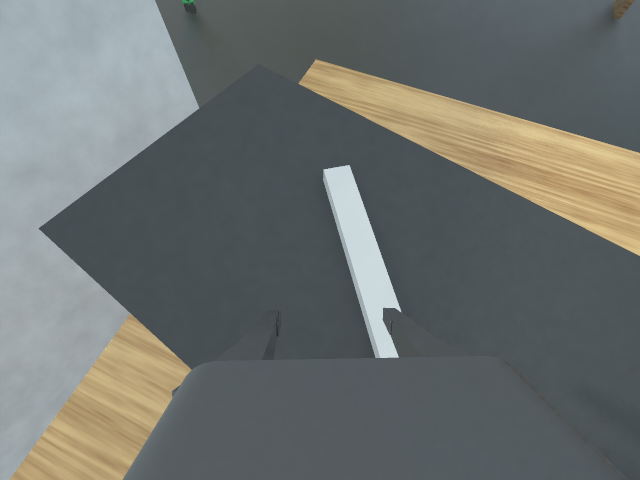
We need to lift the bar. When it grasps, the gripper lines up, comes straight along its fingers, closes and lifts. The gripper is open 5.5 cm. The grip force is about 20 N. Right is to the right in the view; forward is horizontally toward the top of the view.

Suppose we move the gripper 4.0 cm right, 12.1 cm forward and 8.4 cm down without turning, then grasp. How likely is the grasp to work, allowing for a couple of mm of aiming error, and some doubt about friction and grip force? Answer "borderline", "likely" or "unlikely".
unlikely

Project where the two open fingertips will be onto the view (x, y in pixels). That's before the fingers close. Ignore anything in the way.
(338, 209) and (393, 209)

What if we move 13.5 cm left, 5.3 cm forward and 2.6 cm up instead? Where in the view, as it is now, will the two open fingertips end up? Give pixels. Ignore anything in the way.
(30, 203) and (134, 202)

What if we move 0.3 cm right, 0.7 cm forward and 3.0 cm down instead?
(292, 314) and (377, 312)

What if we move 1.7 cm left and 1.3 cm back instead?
(247, 339) and (353, 337)

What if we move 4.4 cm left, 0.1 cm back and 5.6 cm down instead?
(226, 333) and (304, 332)
